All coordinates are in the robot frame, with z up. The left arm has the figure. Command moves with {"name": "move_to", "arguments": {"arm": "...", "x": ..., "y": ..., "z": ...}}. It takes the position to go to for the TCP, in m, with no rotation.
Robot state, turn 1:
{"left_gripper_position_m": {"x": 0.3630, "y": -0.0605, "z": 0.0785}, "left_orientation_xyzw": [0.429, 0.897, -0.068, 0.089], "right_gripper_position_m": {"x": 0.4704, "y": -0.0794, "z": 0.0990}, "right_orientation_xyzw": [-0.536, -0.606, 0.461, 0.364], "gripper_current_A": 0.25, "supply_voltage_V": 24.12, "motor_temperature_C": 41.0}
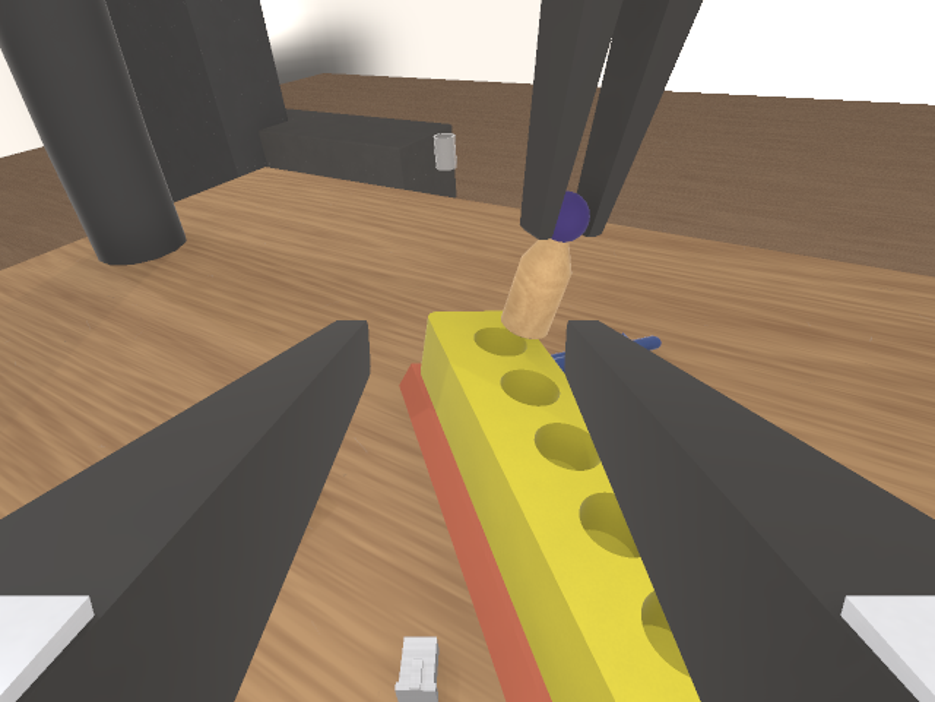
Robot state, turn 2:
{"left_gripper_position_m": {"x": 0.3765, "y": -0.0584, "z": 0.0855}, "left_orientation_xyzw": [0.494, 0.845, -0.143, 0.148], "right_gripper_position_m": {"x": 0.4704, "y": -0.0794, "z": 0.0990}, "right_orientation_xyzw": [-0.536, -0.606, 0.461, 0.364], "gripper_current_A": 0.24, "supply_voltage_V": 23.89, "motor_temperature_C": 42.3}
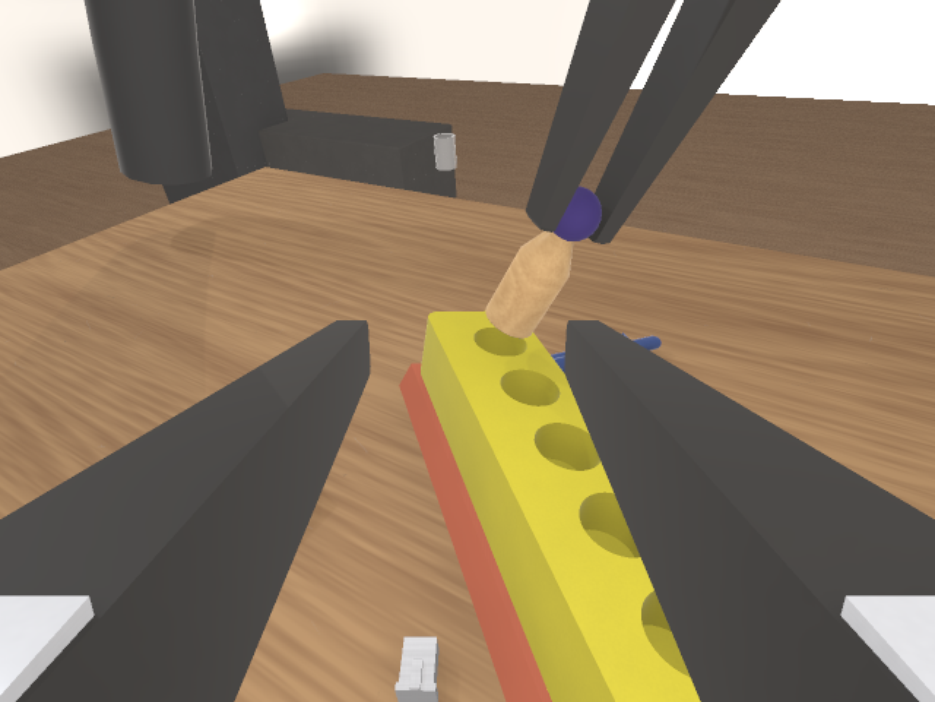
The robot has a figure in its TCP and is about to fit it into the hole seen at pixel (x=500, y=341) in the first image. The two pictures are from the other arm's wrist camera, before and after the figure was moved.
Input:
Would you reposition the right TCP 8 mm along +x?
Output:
{"name": "move_to", "arguments": {"arm": "right", "x": 0.4784, "y": -0.0794, "z": 0.0990}}
